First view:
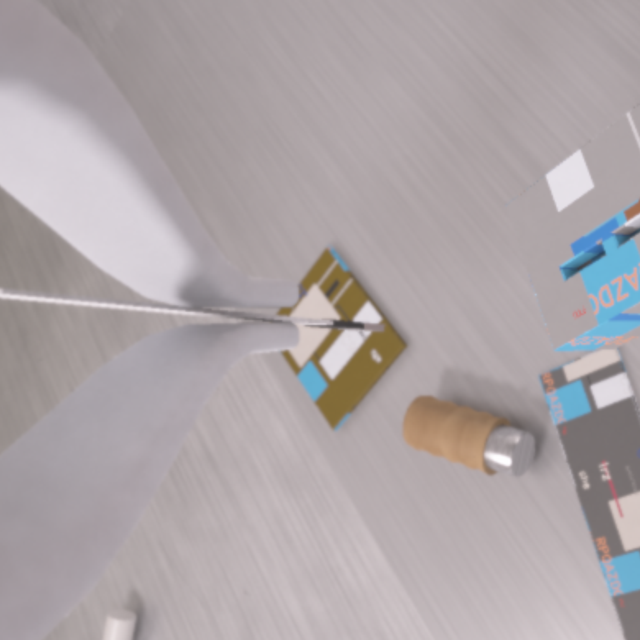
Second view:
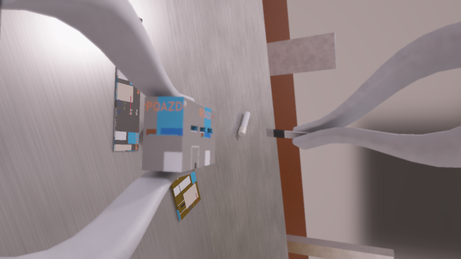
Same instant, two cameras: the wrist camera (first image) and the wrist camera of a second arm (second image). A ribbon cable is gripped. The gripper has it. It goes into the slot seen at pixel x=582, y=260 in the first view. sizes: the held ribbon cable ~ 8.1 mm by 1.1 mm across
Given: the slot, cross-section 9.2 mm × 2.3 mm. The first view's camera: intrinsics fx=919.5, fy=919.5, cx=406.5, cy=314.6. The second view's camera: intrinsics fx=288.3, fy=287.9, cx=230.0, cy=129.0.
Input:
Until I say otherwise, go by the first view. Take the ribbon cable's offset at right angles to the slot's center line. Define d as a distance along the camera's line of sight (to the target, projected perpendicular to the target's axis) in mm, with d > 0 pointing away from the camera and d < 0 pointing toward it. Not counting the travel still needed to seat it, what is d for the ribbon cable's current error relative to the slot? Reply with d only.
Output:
22.4
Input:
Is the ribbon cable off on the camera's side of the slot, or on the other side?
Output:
the other side
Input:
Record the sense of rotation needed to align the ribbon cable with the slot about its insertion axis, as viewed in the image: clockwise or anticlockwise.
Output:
anticlockwise
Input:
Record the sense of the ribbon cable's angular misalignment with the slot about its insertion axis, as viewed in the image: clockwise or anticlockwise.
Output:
clockwise
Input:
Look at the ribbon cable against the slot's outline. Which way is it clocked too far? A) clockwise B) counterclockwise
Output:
A
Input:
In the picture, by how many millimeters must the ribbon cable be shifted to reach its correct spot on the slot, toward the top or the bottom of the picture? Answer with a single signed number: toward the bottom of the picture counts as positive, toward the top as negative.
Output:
-11.9 mm
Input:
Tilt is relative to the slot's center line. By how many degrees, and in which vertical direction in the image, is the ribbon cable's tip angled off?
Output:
5° down
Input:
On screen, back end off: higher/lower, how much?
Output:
Higher, 5°
